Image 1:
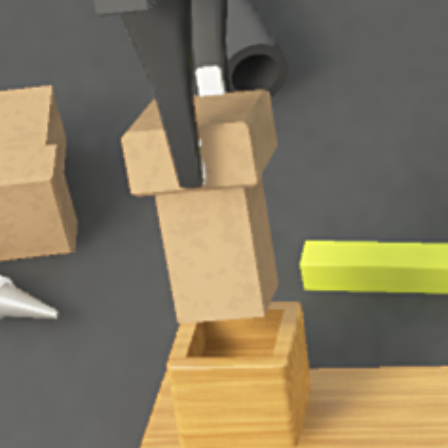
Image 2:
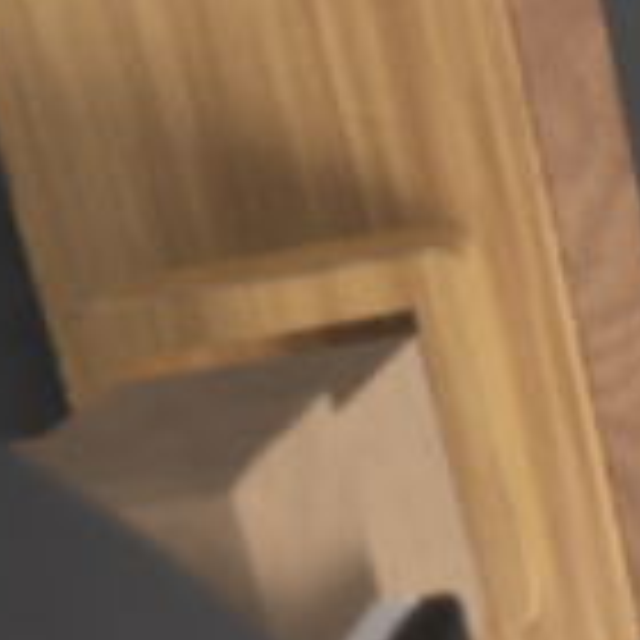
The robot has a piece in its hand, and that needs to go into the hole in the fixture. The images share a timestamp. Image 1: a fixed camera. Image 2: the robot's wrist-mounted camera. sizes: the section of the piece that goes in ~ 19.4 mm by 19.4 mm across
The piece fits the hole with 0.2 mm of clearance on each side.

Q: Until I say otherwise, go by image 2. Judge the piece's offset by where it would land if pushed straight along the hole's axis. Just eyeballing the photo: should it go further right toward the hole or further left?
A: It should go further left.

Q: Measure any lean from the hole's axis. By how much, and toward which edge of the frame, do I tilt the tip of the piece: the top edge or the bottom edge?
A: 5° toward the bottom edge

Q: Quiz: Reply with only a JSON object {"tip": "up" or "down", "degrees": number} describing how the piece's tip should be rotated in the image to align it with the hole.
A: {"tip": "down", "degrees": 5}

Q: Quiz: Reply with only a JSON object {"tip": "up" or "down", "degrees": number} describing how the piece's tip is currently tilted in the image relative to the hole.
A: {"tip": "up", "degrees": 5}

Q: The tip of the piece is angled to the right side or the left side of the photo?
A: It is angled to the right side.

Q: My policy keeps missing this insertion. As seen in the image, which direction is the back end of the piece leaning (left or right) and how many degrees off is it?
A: Left, 9 degrees

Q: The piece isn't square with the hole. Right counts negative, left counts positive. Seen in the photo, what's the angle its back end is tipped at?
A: 9°
